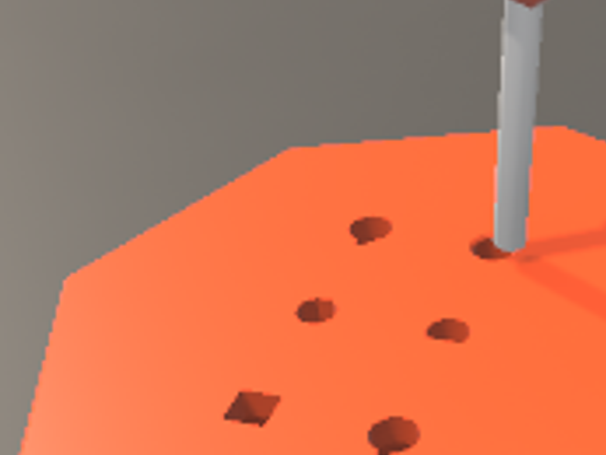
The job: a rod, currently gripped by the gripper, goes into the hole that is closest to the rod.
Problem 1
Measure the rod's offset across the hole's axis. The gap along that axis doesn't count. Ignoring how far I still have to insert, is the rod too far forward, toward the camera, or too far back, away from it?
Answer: It's too far forward.
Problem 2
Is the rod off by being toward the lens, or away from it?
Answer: Toward the lens, 2.0 mm.
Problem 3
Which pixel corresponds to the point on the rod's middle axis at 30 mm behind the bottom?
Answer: (522,22)
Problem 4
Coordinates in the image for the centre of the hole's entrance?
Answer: (493,246)
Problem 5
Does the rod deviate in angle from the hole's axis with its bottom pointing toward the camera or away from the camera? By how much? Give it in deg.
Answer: away, 3 degrees
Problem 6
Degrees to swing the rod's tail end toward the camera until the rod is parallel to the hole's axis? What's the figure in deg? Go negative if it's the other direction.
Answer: -3
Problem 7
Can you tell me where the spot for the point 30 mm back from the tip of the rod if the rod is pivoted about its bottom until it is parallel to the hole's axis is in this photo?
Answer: (502,15)
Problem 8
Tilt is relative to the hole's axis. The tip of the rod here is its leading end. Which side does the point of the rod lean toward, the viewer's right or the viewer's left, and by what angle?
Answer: The viewer's left, 4°
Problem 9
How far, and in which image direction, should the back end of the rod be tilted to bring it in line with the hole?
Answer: 4° to the left
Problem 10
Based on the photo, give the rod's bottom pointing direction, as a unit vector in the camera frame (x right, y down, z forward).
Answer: [-0.02, 0.72, 0.70]
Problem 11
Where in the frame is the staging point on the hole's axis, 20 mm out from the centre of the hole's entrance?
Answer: (488,105)
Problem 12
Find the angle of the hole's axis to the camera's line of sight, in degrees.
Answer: 55 degrees
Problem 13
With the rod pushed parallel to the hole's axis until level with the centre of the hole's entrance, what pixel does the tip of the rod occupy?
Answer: (509,254)
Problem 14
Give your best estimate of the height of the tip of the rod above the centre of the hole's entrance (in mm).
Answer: 2.0 mm
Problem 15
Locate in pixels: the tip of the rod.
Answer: (509,241)
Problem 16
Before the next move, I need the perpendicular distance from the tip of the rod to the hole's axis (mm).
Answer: 2.8 mm
